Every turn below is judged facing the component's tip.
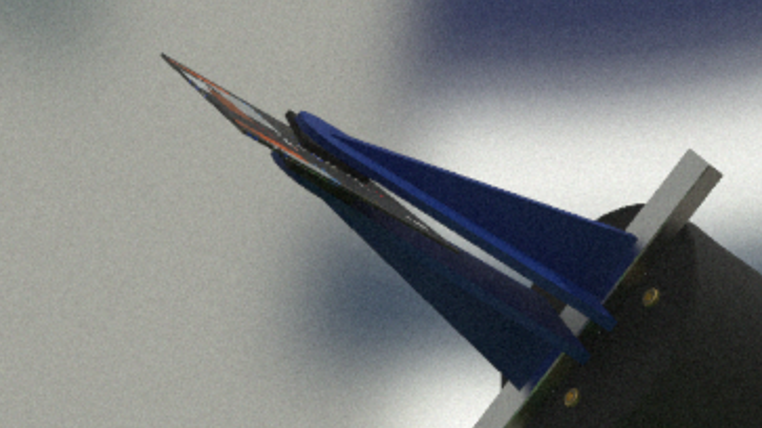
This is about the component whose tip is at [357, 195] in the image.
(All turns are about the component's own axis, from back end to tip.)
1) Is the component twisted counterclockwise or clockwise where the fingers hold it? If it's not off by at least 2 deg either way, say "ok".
ok
